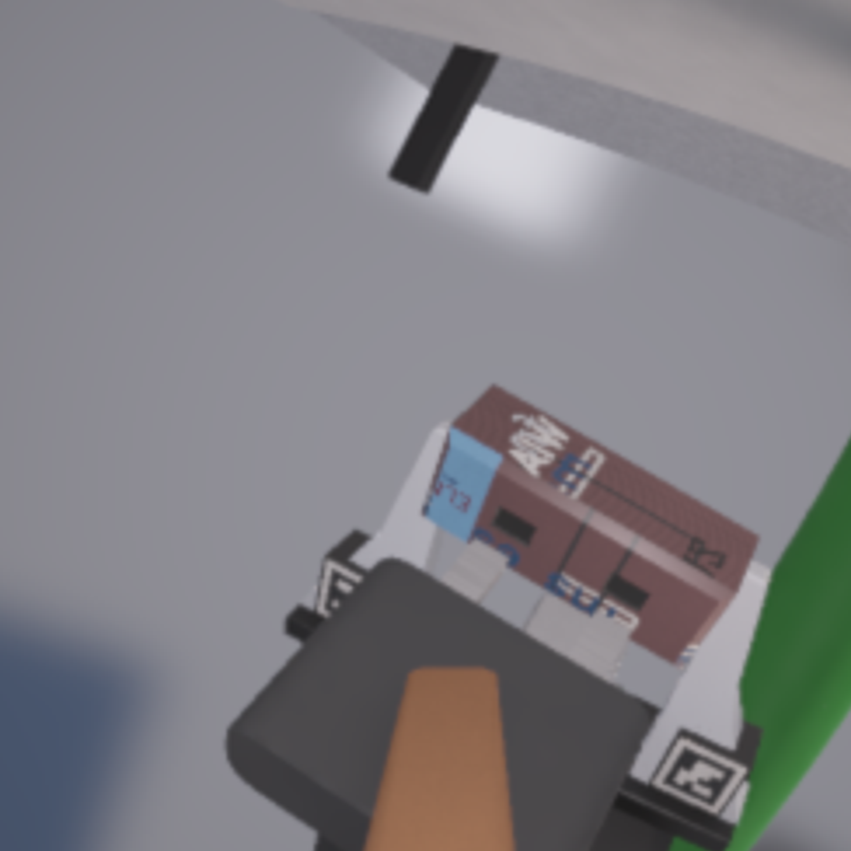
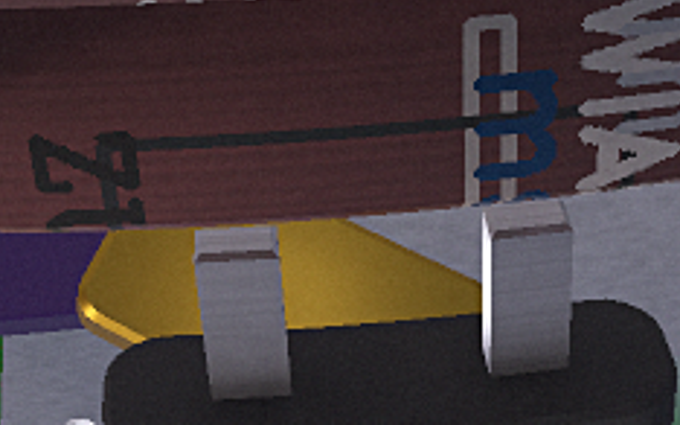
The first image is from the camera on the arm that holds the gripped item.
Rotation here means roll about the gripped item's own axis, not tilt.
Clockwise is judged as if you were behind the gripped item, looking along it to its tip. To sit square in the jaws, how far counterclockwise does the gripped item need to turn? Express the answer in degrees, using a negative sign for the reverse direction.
18

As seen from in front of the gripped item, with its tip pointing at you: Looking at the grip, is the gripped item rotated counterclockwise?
Yes

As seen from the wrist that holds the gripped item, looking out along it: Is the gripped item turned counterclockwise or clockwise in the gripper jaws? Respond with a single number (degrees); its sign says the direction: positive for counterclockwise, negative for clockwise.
-18

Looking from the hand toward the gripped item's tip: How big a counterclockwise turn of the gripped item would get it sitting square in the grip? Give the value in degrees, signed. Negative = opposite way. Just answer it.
18
